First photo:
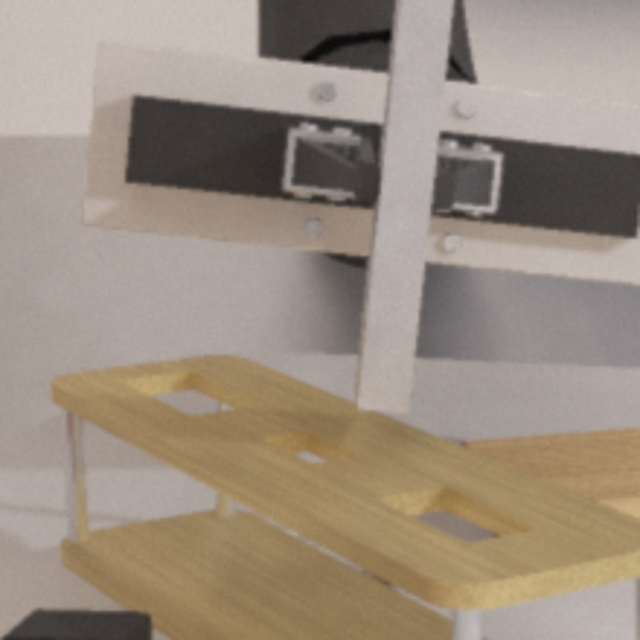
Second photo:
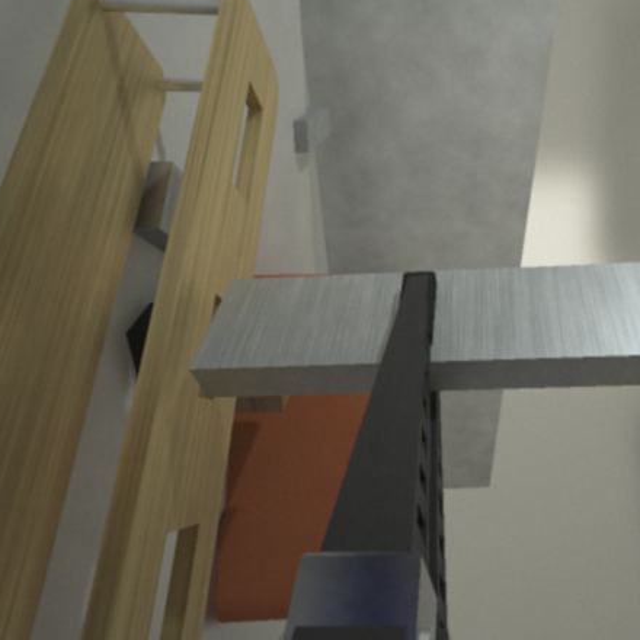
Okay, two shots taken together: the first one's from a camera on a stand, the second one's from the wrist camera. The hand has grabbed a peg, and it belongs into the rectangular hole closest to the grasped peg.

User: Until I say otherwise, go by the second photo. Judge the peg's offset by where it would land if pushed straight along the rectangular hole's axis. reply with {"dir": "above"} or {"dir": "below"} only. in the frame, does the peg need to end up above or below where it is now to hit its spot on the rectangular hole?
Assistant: {"dir": "below"}

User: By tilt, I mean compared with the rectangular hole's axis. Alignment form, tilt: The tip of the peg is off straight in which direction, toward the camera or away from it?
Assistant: The tip is off straight by 9° away from the camera.

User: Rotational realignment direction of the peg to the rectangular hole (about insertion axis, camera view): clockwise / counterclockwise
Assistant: counterclockwise

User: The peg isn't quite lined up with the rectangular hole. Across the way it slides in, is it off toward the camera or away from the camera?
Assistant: toward
